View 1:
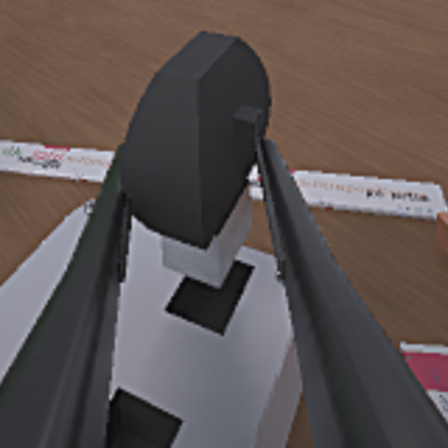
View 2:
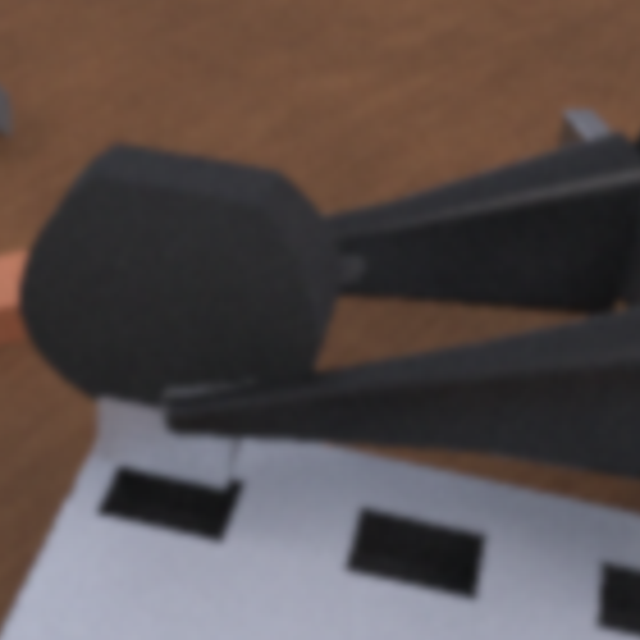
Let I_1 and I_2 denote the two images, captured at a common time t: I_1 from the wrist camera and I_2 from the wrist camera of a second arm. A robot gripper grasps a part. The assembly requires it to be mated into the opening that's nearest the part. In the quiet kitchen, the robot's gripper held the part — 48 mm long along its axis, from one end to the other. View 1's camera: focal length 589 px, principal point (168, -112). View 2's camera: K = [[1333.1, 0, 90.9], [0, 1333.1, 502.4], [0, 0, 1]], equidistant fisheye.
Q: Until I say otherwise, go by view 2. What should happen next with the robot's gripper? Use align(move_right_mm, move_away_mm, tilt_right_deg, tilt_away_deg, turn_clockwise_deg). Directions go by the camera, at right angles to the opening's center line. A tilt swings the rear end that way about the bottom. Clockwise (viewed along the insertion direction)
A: align(0.0, 0.0, 0, 0, 0)
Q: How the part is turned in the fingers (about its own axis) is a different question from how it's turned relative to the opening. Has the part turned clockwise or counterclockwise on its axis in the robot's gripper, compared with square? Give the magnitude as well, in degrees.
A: clockwise, 27°
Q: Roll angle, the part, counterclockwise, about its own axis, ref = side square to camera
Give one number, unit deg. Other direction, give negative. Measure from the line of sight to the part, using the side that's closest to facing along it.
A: -14
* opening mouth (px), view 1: (211, 287)
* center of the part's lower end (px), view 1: (209, 247)
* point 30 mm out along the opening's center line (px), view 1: (206, 172)
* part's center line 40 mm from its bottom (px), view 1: (201, 87)
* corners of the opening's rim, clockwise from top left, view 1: (201, 247), (255, 266), (223, 335), (163, 310)
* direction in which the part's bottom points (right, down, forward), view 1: [0.06, 0.98, 0.17]
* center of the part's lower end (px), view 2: (173, 446)
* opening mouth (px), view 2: (171, 497)
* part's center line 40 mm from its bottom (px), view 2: (185, 224)
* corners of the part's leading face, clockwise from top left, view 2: (127, 407), (244, 432), (223, 488), (101, 461)
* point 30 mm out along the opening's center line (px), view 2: (178, 346)
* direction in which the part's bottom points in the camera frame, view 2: [0.00, 0.71, 0.70]
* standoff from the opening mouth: 10.8 mm
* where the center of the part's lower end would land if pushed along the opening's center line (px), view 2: (171, 497)
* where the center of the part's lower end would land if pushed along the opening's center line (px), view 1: (211, 287)
